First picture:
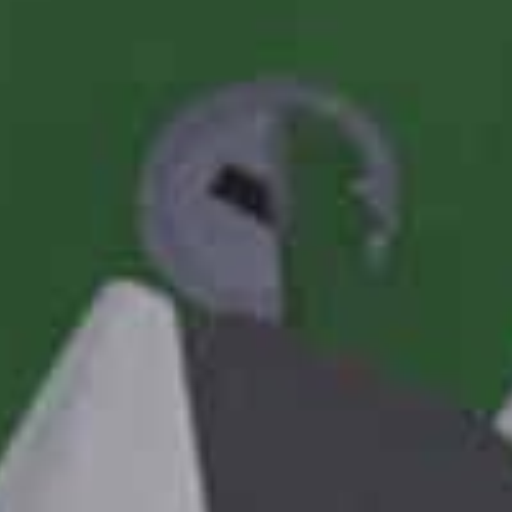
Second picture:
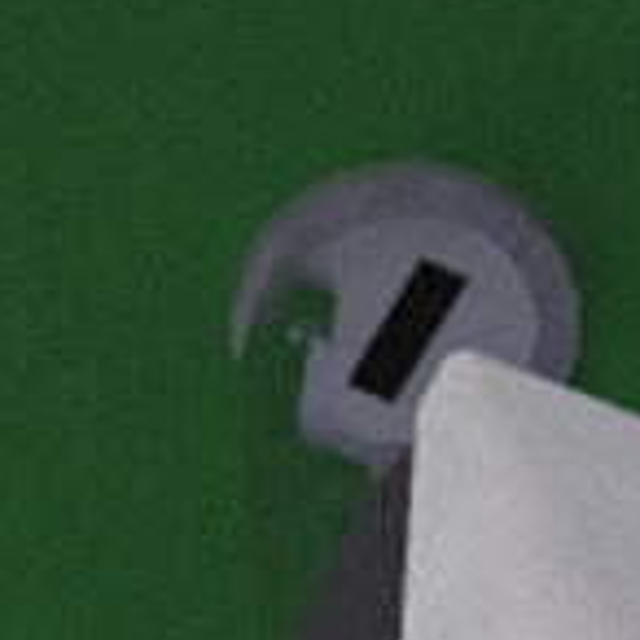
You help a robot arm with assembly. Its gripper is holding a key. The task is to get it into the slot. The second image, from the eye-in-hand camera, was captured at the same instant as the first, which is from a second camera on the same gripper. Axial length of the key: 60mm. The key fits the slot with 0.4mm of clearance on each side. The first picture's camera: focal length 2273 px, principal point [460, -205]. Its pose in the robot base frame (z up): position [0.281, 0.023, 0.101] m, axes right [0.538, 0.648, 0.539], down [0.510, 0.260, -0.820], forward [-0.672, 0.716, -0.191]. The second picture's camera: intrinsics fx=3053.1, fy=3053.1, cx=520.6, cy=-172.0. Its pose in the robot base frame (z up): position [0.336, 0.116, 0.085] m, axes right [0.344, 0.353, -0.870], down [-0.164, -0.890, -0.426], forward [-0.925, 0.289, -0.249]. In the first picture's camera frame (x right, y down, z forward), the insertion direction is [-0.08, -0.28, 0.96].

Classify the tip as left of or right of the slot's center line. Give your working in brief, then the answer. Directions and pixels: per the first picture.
Tip at [318, 124], slot at [267, 203]
Gap along the axis ≈ 0.2 mm
Pushed straight in, it lands at [317, 122]
Its miss has a component of 52.4 px right
Scale that way ≈ 14.23 px/mm
Offset = 52.4 / 14.23 = 3.7 mm
So: Right

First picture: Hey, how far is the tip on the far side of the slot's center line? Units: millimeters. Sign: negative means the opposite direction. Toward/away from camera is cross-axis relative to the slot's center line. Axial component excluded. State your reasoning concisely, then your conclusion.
The first picture: tip at [318, 124], slot at [267, 203]
The second picture: tip at [285, 284], slot at [406, 331]
Let g be the gap along the axis, d the offset away from the first picture's camera, and s the offset to the right in the first picture
s ≈ 3.7 mm
In the first picture it looks -5.4 mm out along the axis: 0.44 g + 0.9 d - 0.02 s = -5.4
In the second picture it looks -3.1 mm out along the axis: 0.51 g + 0.01 d - 0.86 s = -3.1
Solving: g = 0.3 mm, d = -6.1 mm
So: -6.1

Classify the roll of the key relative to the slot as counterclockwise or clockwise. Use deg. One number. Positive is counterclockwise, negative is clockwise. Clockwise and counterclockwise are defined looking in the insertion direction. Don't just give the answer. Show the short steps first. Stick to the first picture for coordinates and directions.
Across its tip, its midline runs from [303, 117] to [332, 131]
Matched to the slot, that would run from [303, 116] to [332, 131]
So it's rolled about 2° counterclockwise
So: 2

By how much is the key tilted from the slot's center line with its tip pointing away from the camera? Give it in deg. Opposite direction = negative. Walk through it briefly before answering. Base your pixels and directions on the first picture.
If it were straight, the key would be seen about 24° from end-on
It's seen about 27° from end-on
Its tail end leans 27 - 24 = 3° farther from the camera, so its tip points closer to the camera
So: -3
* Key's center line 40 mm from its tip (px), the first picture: [369, 462]
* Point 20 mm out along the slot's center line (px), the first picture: [268, 347]
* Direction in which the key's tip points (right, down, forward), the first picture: [-0.13, -0.32, 0.94]
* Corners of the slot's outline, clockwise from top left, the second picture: [420, 256], [470, 278], [393, 405], [343, 383]
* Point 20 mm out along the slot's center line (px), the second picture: [429, 552]
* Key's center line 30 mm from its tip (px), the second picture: [323, 604]
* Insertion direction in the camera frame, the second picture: [-0.09, -0.36, 0.93]
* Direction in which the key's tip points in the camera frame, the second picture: [-0.13, -0.32, 0.94]
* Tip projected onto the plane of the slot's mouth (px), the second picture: [285, 282]

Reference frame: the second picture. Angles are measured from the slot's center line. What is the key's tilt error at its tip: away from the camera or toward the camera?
The tip is off by 3° away from the camera.
